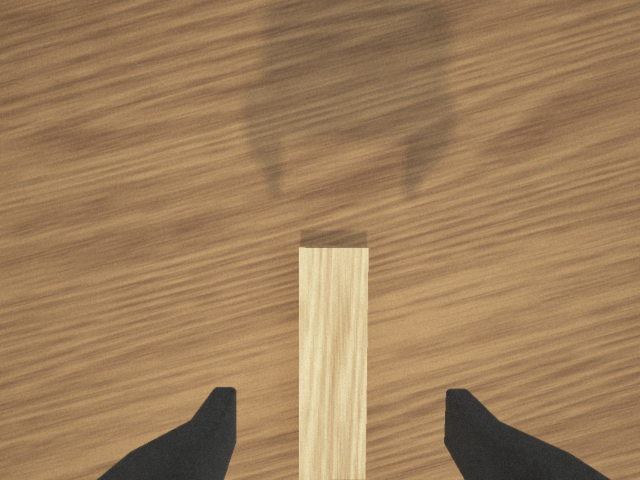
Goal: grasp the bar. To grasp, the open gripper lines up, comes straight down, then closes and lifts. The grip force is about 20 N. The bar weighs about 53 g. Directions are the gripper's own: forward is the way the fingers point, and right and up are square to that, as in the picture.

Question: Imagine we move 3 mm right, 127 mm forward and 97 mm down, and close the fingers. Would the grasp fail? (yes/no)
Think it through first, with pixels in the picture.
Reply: Open fingertips: (276, 468) and (384, 468)
Their height above the table: 6 mm
Way in: clear.
The fingers overlap it by 9 mm from their tips.
Width at the pads: 40 mm
Once gripped, the pads press on it head-on.
Weight: about 53 g
Center of mass: (332, 361), 67 mm horizontally from the middle of where it's gripped
The pads can hold that.
Answer: no

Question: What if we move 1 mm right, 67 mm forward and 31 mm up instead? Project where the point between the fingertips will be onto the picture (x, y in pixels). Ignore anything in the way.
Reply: (336, 284)

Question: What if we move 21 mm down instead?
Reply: (339, 478)

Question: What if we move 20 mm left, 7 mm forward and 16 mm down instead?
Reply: (281, 452)

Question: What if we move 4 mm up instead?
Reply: (341, 406)
